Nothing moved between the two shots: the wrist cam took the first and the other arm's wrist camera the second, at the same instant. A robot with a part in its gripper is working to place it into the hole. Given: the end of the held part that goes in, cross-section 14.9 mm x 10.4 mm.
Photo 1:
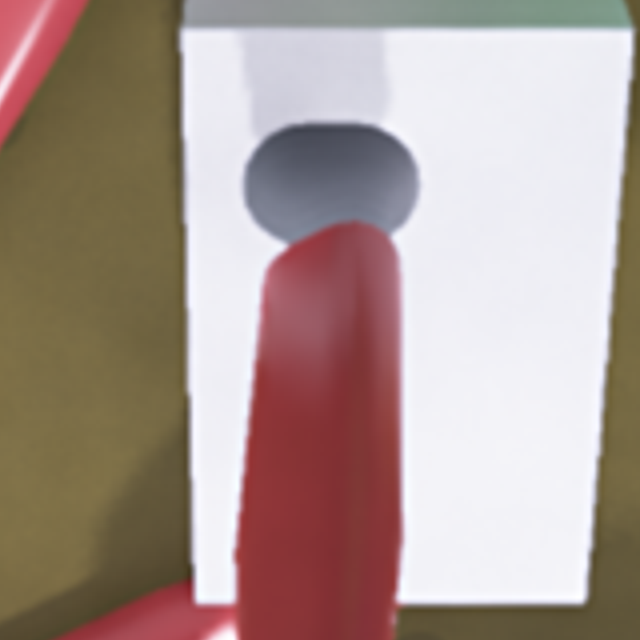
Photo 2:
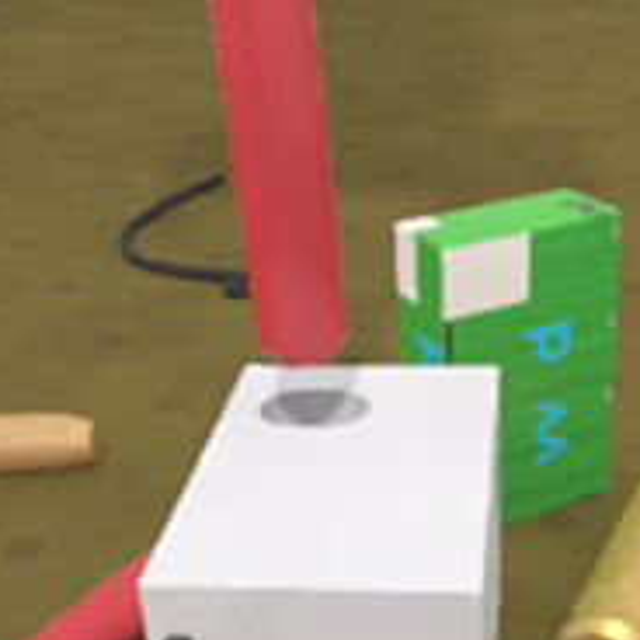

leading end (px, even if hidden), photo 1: (332, 259)
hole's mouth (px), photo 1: (331, 186)
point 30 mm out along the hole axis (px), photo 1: (337, 319)
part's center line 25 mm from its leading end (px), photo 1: (326, 379)
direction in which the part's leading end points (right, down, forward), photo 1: [0.04, -0.53, 0.85]
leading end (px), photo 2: (306, 358)
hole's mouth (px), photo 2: (314, 407)
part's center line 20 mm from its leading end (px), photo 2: (291, 239)
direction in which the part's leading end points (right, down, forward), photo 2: [0.07, 0.87, 0.49]
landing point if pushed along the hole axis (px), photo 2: (311, 416)
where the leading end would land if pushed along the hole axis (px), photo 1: (330, 215)
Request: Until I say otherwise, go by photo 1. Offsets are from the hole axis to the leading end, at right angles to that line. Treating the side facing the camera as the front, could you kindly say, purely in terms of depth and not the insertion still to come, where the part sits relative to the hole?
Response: Behind it
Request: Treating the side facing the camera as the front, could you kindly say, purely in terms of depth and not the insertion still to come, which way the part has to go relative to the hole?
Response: Toward the front
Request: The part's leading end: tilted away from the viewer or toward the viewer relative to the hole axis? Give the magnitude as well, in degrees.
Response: 0°
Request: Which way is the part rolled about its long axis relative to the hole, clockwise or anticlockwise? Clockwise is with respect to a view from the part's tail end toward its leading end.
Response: anticlockwise
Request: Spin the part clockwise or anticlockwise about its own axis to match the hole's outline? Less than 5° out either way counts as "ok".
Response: clockwise
